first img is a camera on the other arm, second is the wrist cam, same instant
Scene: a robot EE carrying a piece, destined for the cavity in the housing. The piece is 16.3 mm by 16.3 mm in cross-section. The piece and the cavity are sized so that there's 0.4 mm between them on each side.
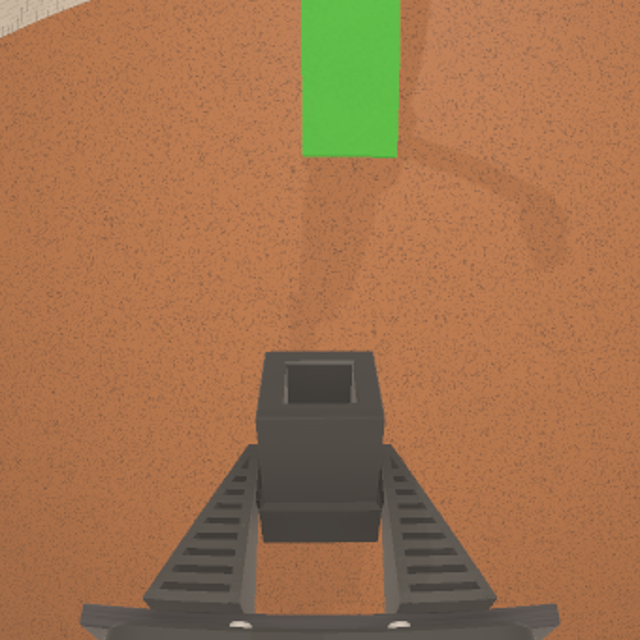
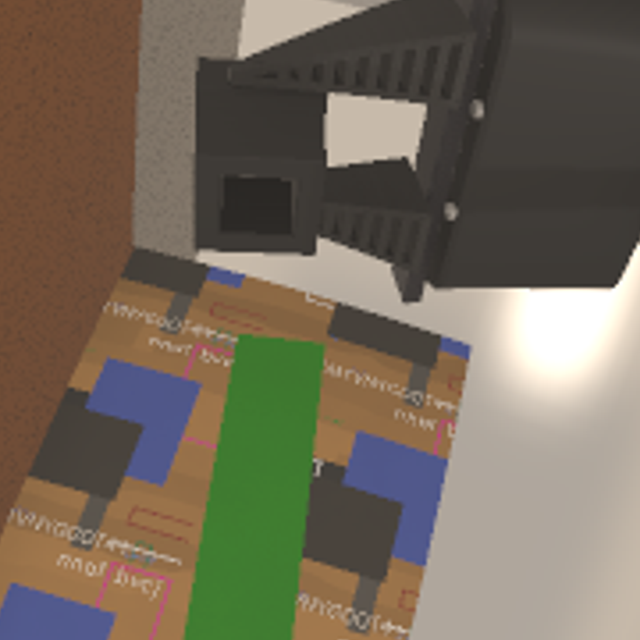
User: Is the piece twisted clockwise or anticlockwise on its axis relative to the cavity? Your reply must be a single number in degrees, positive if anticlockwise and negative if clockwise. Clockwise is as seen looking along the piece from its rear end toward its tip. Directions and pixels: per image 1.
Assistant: 1
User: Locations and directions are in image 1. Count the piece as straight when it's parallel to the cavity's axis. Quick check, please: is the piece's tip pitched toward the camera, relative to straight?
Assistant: Yes
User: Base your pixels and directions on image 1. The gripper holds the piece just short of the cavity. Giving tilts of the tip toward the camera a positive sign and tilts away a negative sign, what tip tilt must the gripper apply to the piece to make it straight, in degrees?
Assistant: -6°
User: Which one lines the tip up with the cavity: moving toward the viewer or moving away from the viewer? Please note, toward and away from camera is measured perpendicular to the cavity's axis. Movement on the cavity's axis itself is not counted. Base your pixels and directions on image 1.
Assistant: away
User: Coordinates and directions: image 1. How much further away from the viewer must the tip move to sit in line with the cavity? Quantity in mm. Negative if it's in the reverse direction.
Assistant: 4.3
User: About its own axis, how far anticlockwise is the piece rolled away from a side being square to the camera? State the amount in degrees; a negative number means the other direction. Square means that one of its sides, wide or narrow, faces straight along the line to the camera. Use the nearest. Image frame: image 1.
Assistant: 4
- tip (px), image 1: (346, 154)
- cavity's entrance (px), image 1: (319, 380)
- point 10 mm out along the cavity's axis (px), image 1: (319, 345)
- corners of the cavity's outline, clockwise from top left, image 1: (286, 362), (352, 362), (356, 401), (283, 402)
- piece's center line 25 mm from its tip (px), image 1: (347, 29)
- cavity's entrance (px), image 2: (257, 208)
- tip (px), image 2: (279, 366)
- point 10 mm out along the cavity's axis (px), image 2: (257, 234)
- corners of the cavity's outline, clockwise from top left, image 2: (221, 177), (297, 181), (292, 237), (219, 234)
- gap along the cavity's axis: 55.3 mm
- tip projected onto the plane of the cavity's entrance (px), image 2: (278, 192)
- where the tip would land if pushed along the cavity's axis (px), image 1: (341, 391)
